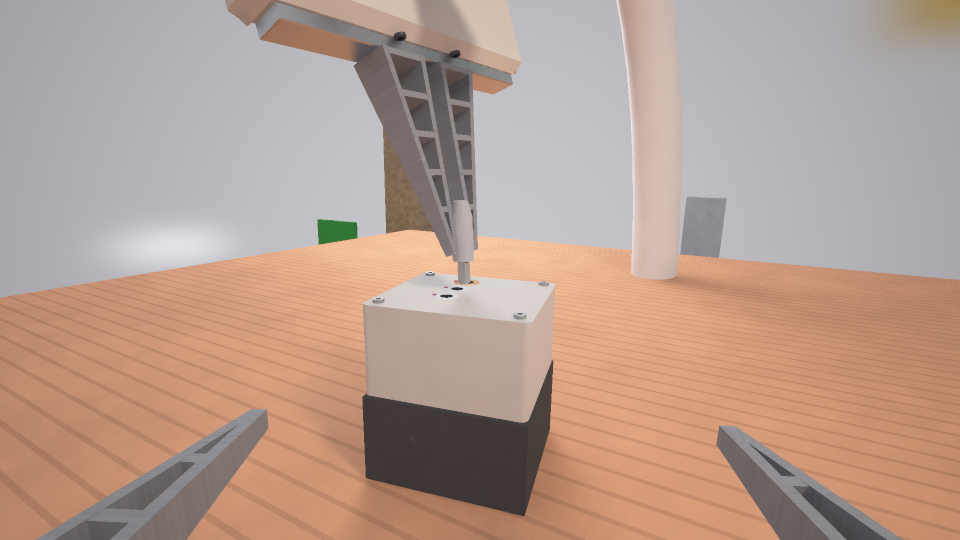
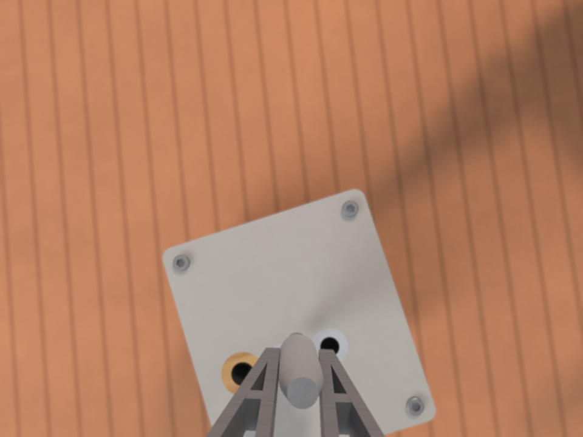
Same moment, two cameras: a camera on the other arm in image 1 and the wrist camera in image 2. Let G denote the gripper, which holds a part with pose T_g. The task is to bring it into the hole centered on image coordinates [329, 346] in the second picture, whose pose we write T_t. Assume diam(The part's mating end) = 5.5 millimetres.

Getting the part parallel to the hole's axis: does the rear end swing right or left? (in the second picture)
left
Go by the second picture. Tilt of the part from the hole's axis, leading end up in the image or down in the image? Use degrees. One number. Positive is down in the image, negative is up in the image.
-1
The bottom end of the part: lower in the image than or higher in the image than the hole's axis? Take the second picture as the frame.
higher
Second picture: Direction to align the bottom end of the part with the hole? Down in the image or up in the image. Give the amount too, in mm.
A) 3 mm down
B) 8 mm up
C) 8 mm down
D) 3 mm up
A
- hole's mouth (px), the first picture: [446, 296]
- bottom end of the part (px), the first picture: [464, 283]
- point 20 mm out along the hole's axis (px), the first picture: [446, 251]
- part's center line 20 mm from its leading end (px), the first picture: [462, 240]
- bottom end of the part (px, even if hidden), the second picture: [296, 341]
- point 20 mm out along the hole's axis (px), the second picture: [334, 367]
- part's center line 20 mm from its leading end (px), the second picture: [299, 364]
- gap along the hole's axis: 4 mm
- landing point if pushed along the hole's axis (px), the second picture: [296, 337]
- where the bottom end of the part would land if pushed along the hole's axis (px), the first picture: [464, 292]
